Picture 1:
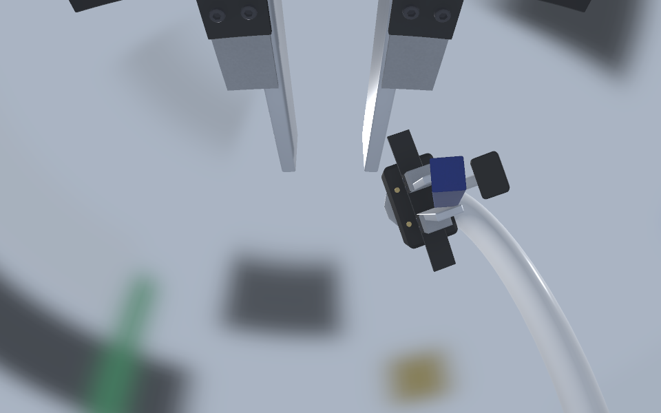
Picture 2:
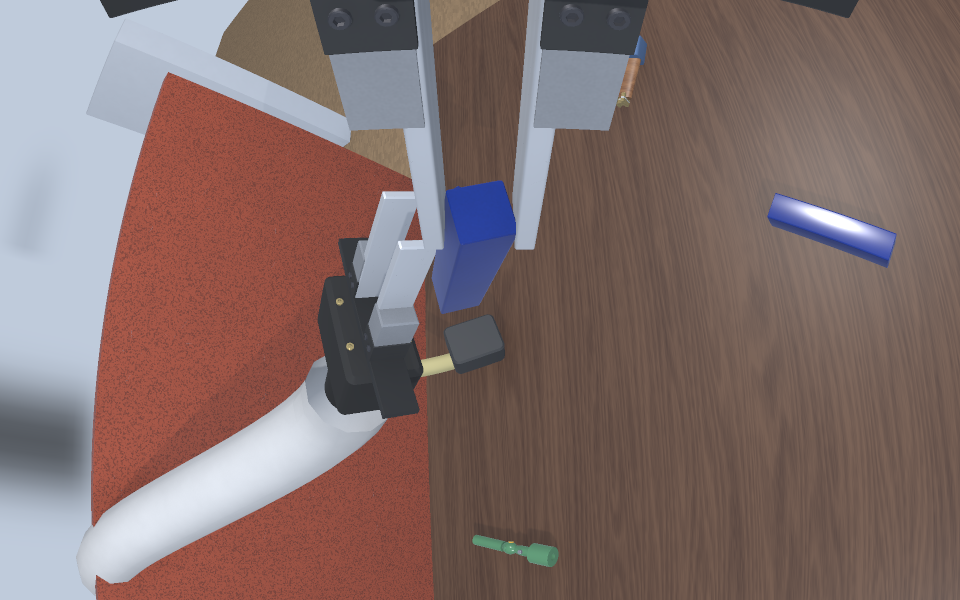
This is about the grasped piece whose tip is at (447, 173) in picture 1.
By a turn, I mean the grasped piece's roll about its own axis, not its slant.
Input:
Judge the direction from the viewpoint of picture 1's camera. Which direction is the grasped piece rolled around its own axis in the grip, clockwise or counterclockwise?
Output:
Clockwise
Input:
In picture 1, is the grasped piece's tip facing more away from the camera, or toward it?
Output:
Toward
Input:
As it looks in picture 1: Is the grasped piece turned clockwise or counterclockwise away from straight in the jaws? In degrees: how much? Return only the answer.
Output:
Clockwise, 16°
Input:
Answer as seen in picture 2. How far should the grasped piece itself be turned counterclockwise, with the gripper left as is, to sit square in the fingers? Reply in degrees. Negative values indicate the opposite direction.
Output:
-16
